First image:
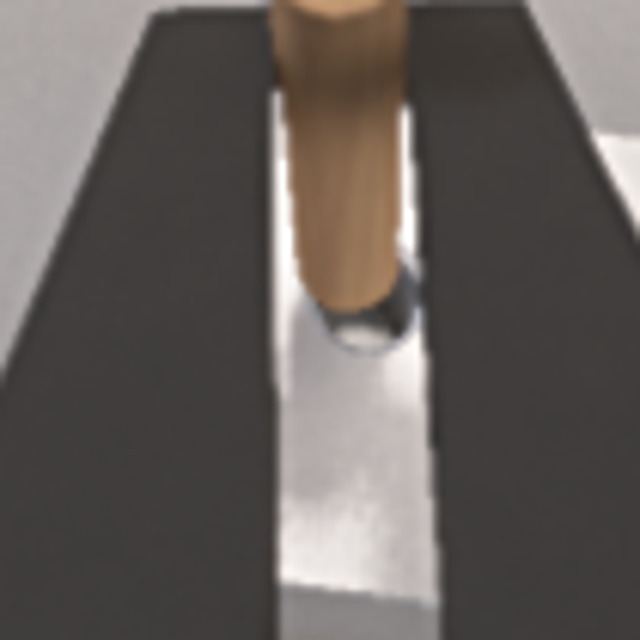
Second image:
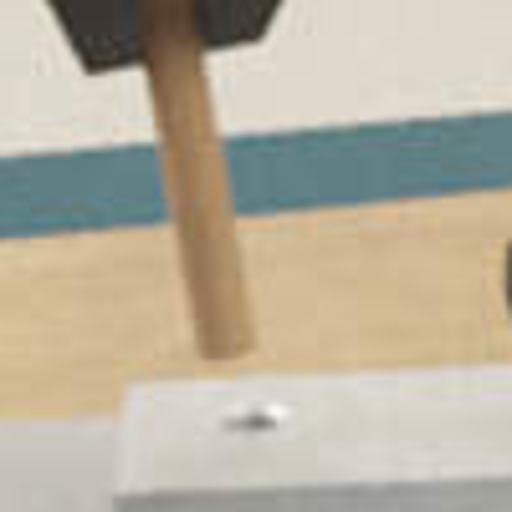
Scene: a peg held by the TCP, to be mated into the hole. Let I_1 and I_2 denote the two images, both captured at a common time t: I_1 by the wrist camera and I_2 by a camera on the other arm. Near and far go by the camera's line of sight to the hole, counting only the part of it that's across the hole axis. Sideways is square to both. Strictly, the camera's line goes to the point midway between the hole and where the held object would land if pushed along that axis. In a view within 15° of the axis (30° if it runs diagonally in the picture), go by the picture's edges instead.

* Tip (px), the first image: (347, 258)
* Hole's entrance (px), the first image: (369, 293)
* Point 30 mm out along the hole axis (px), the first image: (432, 150)
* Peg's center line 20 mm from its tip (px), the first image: (343, 158)
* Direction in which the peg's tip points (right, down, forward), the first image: [-0.03, 0.42, 0.90]
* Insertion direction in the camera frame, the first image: [-0.16, 0.42, 0.89]
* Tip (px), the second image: (227, 350)
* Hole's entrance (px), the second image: (252, 418)
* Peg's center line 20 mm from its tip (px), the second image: (196, 185)
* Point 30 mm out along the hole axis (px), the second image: (241, 169)
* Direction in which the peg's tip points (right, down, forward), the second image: [0.17, 0.96, 0.23]
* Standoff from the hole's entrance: 8.8 mm
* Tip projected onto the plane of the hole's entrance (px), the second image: (231, 421)
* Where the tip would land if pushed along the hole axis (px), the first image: (332, 296)
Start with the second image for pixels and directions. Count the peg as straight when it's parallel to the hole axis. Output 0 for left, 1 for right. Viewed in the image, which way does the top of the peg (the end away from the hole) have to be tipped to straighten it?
1
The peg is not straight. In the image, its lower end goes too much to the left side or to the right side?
right
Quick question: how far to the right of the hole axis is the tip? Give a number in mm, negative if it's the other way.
-2.5
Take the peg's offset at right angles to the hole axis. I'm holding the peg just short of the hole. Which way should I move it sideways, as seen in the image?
Right.
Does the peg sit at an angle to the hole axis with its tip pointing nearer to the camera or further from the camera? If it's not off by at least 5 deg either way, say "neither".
neither
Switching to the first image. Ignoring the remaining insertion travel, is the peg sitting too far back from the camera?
No.
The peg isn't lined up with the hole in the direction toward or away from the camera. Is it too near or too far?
Too near
